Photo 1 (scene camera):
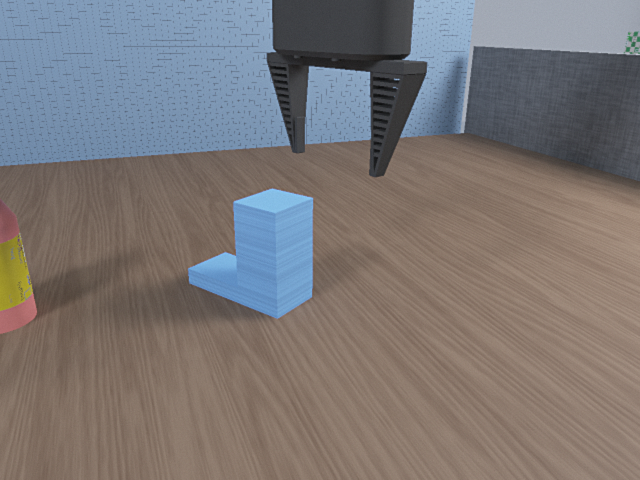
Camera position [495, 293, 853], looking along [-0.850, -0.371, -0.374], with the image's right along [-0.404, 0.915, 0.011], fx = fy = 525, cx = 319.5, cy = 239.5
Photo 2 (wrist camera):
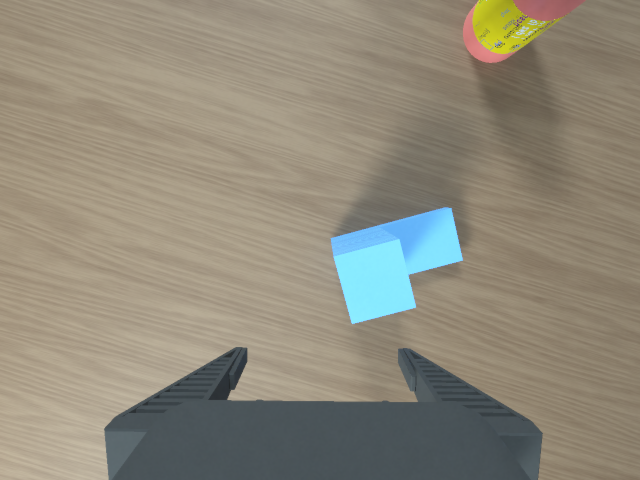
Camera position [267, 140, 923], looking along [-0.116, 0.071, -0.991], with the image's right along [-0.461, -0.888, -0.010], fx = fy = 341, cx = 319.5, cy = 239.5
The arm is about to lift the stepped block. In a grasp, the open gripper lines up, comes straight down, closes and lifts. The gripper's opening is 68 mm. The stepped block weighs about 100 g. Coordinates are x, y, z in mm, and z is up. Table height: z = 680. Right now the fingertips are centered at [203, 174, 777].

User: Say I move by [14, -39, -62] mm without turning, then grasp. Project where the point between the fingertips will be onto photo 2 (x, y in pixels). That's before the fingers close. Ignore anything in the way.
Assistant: [367, 262]

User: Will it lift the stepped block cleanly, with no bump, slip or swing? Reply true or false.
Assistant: true

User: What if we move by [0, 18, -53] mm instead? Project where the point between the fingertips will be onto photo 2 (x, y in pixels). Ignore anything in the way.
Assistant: [296, 326]

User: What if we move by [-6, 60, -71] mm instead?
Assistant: [247, 351]

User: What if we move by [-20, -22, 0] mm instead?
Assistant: [384, 370]

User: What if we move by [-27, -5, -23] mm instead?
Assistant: [355, 373]

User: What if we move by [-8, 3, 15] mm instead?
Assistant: [324, 391]

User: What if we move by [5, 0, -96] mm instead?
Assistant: [319, 287]

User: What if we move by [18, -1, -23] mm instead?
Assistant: [308, 302]

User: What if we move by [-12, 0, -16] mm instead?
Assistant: [333, 359]
